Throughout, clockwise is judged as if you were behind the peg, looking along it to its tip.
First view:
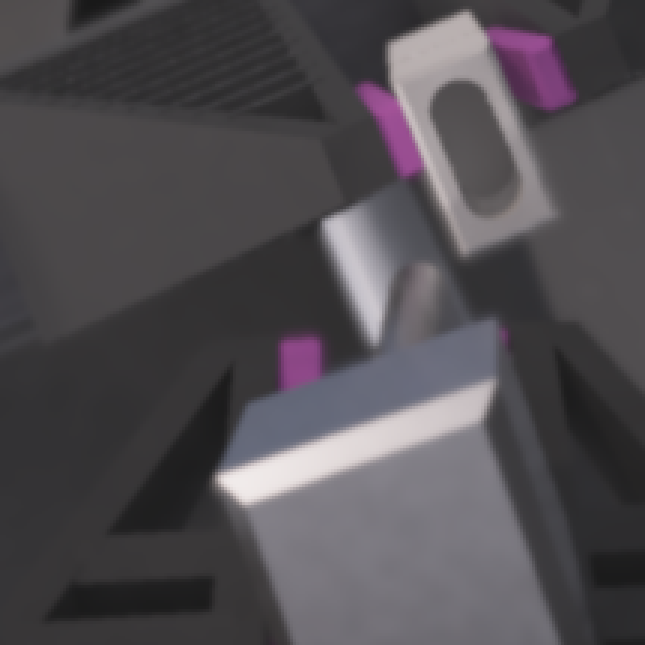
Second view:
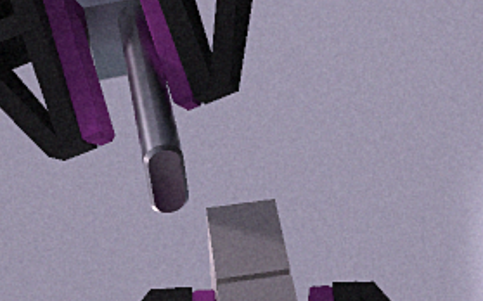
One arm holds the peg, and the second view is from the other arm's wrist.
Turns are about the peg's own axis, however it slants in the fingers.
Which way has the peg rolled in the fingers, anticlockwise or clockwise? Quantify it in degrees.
Anticlockwise, 17.3 degrees
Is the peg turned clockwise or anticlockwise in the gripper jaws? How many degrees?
Anticlockwise, 17.3 degrees
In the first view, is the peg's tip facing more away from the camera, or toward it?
Away
